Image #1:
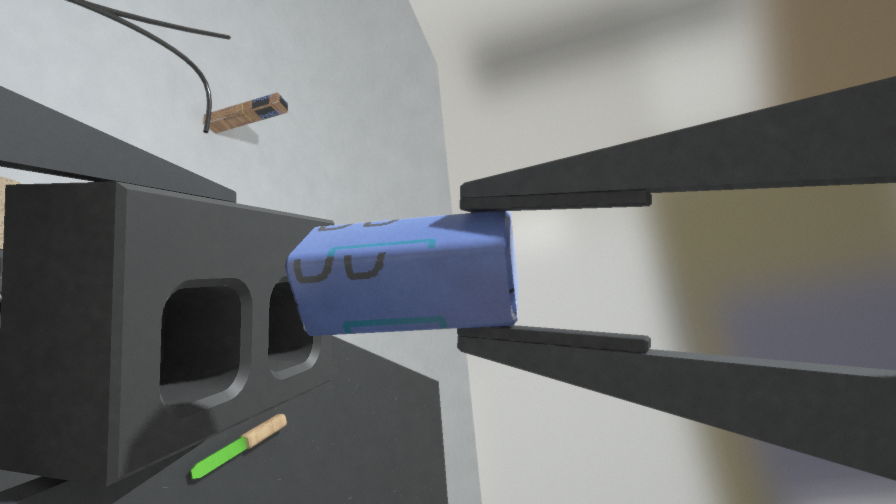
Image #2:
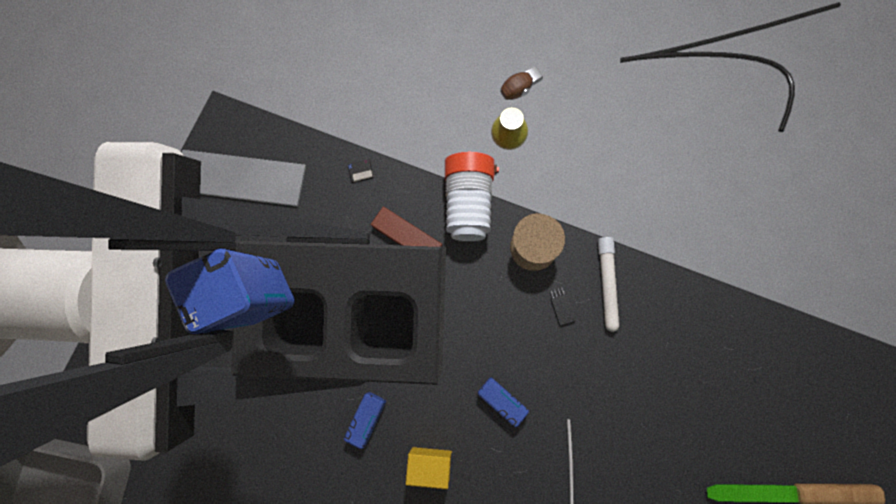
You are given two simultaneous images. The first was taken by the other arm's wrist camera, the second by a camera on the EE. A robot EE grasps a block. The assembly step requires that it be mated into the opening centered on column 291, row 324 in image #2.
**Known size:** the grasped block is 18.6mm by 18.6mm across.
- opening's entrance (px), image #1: (211, 343)
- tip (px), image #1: (310, 280)
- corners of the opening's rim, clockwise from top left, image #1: (169, 289), (248, 284), (245, 386), (166, 415)
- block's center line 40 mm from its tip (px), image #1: (498, 266)
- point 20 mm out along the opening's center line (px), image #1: (290, 348)
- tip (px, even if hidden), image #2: (262, 292)
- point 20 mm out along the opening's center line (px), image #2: (270, 332)
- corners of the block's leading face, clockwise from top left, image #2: (230, 280), (274, 260), (293, 303), (249, 324)
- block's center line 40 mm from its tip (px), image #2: (211, 291)
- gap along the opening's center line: 25.2 mm
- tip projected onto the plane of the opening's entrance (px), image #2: (288, 286)
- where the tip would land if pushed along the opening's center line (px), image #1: (209, 277)
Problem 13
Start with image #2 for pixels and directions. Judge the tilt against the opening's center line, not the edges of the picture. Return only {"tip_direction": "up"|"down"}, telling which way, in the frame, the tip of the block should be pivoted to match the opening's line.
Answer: {"tip_direction": "up"}
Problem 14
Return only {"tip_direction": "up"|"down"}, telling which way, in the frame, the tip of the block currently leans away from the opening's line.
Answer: {"tip_direction": "down"}
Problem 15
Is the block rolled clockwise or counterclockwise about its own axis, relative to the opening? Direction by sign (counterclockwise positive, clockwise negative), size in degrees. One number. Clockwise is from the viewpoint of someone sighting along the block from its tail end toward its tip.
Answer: +27
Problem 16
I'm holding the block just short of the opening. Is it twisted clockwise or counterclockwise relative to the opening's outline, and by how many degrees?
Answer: Counterclockwise, 27 degrees.
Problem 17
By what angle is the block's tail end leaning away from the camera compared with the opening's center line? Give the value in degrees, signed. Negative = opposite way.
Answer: -6
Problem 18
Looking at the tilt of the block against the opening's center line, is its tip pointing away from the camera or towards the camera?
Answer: away
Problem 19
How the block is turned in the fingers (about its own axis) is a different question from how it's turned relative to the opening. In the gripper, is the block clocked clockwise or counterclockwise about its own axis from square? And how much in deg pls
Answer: counterclockwise, 27°
